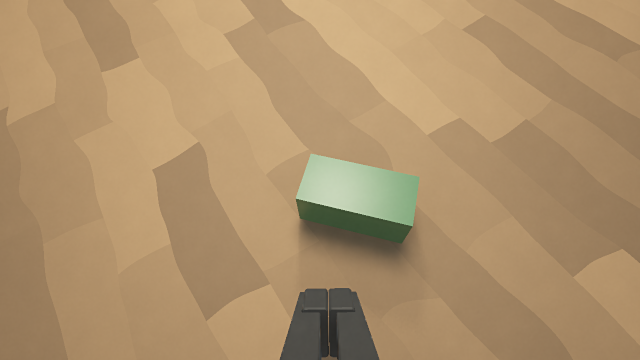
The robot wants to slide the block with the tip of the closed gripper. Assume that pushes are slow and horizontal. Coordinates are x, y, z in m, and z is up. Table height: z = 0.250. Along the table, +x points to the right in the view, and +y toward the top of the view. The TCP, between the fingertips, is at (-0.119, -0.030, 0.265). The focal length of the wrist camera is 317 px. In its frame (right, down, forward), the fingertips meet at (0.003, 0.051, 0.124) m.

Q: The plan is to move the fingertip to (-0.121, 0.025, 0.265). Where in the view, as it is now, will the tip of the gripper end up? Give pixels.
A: (324, 184)

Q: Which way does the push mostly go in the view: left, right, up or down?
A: up

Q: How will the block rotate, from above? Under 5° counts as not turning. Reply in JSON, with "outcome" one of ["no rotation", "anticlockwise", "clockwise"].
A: {"outcome": "clockwise"}

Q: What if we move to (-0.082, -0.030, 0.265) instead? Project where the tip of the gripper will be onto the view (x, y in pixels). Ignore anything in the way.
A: (424, 309)
